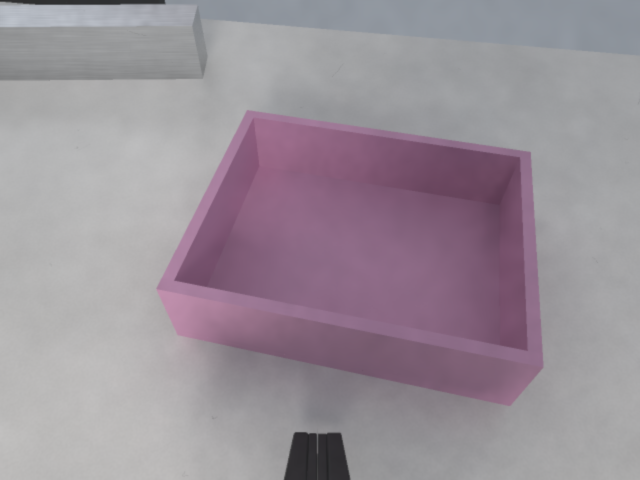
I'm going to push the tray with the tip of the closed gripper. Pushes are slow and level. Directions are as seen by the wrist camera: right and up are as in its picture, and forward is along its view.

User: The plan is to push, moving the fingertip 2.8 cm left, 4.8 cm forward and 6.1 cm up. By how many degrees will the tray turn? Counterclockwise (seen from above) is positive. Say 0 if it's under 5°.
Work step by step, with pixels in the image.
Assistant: The push goes from (317, 448) to (242, 230).
In the image, it goes mostly up.
The center of mass is at (361, 247).
The push's line passes left of the center of mass.
Pushing up, left of the center of mass, turns it clockwise.
Answer: -34
